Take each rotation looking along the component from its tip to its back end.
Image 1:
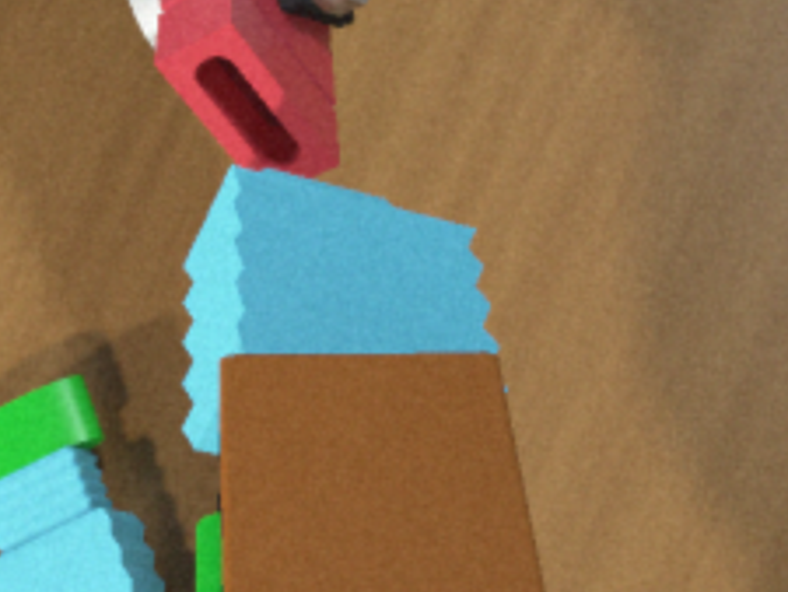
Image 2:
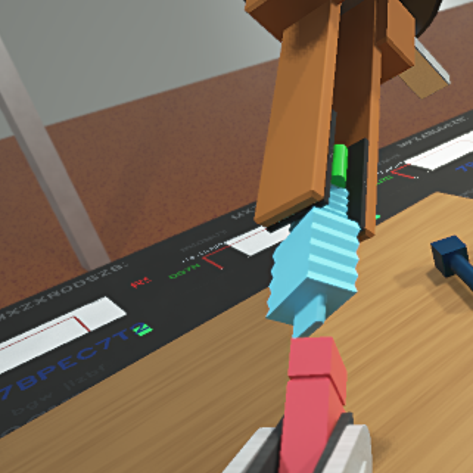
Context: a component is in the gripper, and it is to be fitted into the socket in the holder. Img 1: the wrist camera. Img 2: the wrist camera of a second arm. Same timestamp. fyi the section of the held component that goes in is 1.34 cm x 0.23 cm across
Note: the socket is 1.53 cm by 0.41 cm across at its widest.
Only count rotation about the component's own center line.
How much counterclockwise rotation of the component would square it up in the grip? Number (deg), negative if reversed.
-19
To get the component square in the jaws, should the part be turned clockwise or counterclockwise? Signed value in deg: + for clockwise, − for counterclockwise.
19
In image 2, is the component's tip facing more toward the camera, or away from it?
Toward
